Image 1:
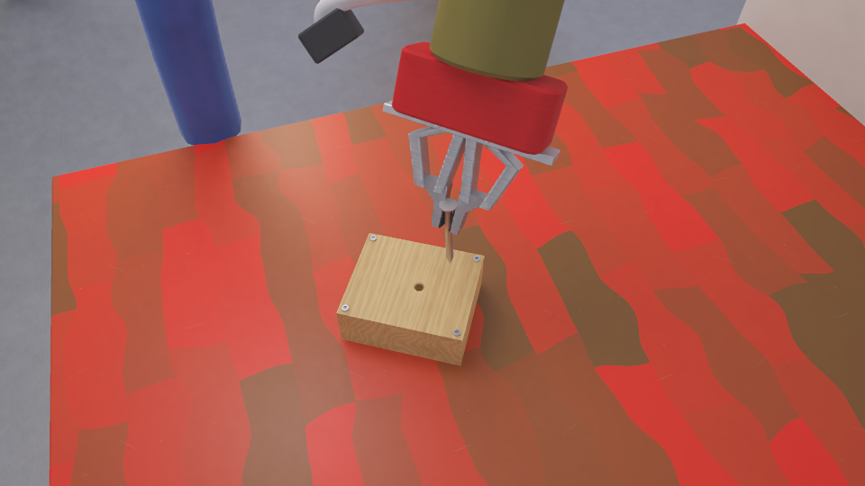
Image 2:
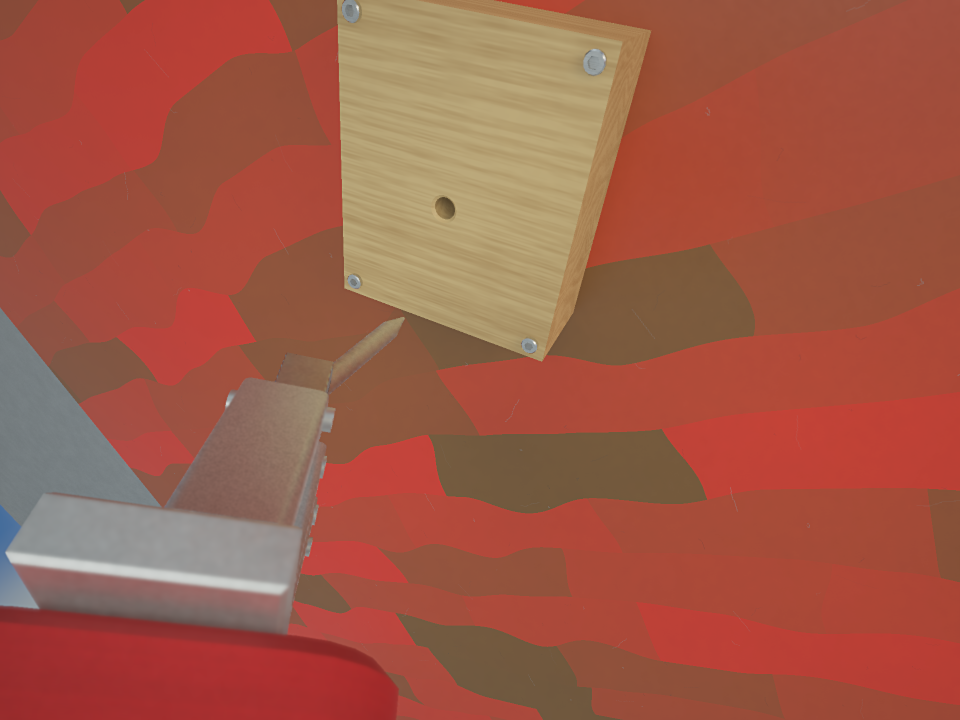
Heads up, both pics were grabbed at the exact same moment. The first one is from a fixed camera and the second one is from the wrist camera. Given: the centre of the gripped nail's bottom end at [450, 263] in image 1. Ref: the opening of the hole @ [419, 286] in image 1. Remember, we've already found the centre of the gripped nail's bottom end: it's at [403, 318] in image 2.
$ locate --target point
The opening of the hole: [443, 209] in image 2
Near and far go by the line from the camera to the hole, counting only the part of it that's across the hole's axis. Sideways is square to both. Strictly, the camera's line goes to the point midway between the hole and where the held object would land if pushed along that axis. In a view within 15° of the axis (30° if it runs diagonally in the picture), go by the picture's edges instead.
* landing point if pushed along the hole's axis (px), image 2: [450, 276]
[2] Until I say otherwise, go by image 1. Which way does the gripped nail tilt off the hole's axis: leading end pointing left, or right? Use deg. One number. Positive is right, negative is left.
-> 2
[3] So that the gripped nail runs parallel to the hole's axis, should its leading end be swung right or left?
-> left
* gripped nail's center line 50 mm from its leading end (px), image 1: [448, 218]
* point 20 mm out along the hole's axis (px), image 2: [412, 229]
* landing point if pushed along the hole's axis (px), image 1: [449, 287]
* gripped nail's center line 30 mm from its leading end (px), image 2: [346, 365]
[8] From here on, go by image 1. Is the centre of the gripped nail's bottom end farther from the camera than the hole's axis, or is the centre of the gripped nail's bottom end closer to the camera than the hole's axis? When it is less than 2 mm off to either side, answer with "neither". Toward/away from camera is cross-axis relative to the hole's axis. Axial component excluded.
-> neither
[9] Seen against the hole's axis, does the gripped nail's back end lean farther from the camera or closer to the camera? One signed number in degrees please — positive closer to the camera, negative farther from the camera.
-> -1
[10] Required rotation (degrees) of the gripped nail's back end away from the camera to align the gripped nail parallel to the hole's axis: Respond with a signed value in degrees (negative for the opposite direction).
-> -1
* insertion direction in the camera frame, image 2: [0.42, -0.52, 0.74]
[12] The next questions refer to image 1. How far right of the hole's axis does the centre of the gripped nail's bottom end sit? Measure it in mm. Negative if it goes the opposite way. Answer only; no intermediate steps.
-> 24
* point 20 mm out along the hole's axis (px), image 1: [418, 271]
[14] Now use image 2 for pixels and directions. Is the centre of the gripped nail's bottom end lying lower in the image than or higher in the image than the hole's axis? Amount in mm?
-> lower, 19 mm
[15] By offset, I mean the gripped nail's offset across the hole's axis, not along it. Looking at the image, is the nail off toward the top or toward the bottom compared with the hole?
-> It's off toward the bottom of the image.
